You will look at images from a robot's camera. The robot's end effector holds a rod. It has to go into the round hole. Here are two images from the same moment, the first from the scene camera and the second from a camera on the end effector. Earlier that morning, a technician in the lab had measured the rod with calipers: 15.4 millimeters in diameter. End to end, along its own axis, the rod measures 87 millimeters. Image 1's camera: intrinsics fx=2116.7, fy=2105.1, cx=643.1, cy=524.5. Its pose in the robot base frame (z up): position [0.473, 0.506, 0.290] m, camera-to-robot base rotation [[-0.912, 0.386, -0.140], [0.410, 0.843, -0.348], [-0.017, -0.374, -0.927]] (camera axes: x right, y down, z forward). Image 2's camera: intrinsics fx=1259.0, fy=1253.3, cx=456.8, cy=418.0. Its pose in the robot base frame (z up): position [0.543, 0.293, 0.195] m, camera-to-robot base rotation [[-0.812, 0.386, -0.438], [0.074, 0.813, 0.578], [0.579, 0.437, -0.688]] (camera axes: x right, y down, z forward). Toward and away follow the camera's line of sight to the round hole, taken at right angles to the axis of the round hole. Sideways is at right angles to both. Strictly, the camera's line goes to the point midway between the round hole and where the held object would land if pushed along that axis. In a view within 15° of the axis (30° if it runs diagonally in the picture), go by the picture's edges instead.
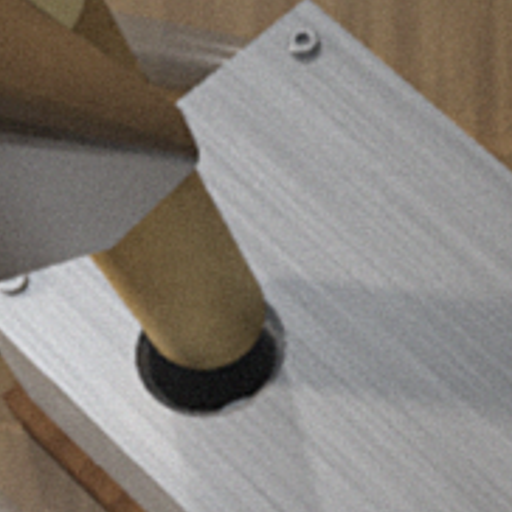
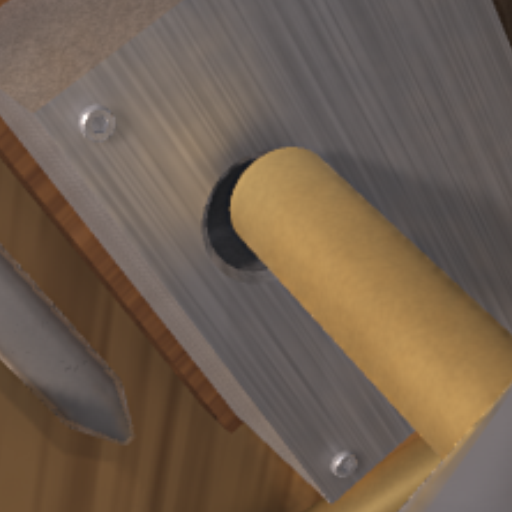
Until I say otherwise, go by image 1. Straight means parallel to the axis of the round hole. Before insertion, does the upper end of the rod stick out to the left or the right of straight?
left

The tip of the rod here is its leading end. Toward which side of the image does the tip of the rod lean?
Right

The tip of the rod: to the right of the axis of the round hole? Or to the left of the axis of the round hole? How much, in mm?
1 mm right

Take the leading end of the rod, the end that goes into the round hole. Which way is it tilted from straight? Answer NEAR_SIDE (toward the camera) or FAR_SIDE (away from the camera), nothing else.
FAR_SIDE

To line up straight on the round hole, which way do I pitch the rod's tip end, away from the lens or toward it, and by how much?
Toward the lens, 8°

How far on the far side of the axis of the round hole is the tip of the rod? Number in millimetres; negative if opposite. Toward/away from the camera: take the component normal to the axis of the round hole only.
4

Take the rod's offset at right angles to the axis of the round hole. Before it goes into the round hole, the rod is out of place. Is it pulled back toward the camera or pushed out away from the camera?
Pushed out

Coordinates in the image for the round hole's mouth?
(210, 349)

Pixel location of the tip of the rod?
(205, 311)

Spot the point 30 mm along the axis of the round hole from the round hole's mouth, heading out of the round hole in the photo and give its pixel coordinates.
(157, 232)

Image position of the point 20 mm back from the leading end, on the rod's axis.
(170, 256)

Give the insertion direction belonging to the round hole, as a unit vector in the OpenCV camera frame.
[0.02, 0.37, 0.93]

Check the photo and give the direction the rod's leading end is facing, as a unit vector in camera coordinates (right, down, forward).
[0.01, 0.23, 0.97]

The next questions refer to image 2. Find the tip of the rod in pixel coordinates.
(282, 199)

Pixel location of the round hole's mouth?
(266, 218)

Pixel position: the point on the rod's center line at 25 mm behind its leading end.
(373, 291)

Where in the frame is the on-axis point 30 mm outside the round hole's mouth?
(383, 298)

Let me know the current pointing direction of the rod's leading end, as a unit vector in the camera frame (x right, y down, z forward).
[-0.54, -0.57, 0.62]

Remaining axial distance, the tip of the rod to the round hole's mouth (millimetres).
3 mm

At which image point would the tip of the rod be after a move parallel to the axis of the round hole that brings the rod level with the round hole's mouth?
(270, 192)

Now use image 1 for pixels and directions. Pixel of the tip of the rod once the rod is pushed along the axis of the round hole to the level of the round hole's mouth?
(210, 323)
